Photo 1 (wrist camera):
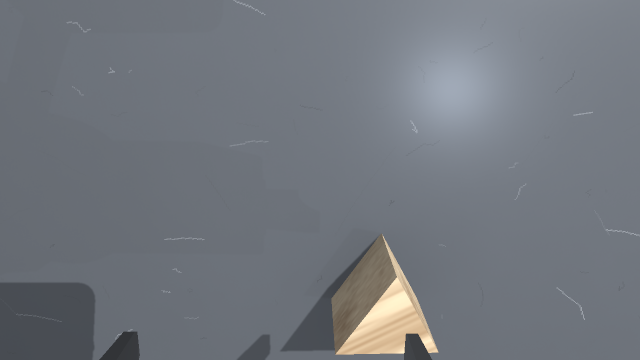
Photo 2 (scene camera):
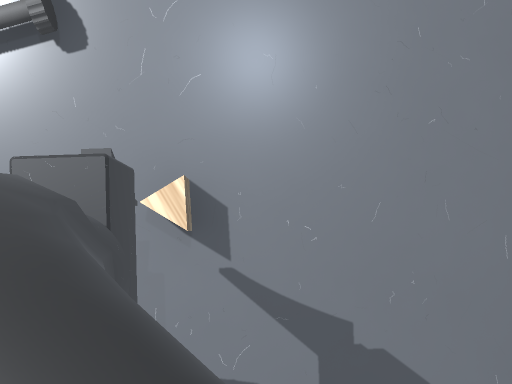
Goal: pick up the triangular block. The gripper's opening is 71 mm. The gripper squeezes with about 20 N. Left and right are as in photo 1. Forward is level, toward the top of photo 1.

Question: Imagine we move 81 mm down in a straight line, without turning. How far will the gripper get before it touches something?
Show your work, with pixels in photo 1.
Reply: Path of the gripper's tip: [272, 344] to [288, 227]
Height above the table: 76 mm to -5 mm
After 38 mm, a finger hits the triangular block at [389, 286].
Answer: About 38 mm
